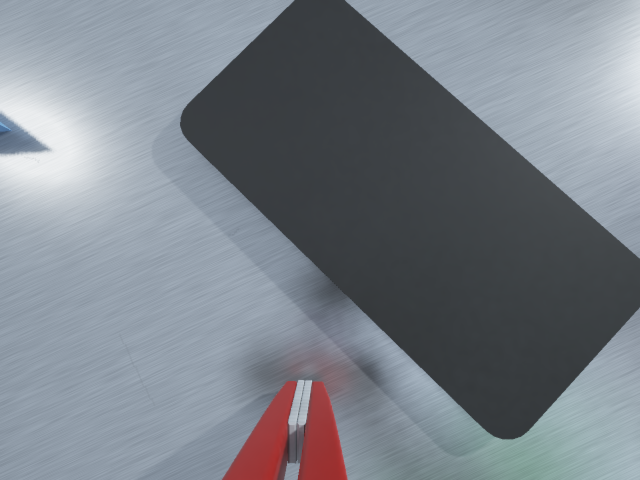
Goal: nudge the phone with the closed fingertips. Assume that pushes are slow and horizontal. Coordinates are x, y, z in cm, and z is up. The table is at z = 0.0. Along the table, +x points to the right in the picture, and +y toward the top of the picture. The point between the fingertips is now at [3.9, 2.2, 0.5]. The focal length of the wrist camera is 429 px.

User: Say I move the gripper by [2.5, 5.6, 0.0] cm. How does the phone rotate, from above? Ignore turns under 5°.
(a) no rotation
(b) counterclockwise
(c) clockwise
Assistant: a
